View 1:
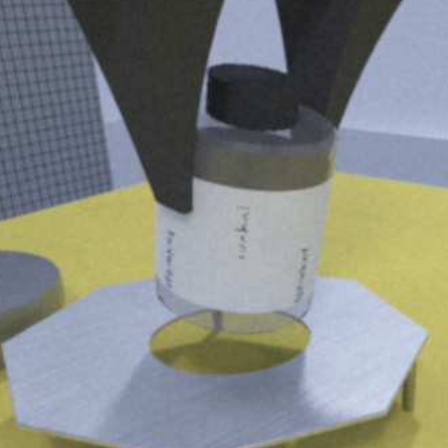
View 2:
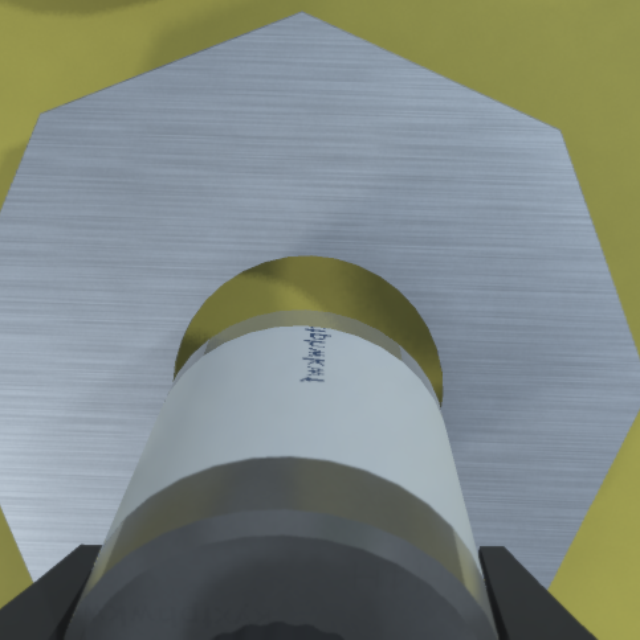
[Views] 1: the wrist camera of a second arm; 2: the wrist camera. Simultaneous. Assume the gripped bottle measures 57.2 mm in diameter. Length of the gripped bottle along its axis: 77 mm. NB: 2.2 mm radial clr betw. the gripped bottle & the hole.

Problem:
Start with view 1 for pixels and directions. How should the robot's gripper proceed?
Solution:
Tilt the gripped bottle's back end 8 degrees to the left and 8 degrees further from the camera, pivoting on its leading end. Shift the gripped bottle 2.7 mm to the left and 3.1 mm further from the camera. Then push it straight in.
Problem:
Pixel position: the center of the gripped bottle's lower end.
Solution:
(234, 294)
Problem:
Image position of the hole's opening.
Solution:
(231, 336)
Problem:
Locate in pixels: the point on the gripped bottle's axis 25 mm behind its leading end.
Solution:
(240, 232)
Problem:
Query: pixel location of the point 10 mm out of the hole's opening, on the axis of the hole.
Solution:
(229, 312)
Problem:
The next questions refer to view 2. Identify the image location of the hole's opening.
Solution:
(307, 389)
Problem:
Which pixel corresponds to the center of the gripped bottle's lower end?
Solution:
(302, 435)
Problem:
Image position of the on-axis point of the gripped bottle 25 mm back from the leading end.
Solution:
(296, 512)
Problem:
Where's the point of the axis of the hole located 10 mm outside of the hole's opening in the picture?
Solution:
(305, 403)
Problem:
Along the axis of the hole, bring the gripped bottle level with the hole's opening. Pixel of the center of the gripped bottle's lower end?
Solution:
(307, 407)
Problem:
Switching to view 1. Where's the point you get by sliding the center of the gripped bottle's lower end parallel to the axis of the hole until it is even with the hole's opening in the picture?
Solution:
(238, 339)
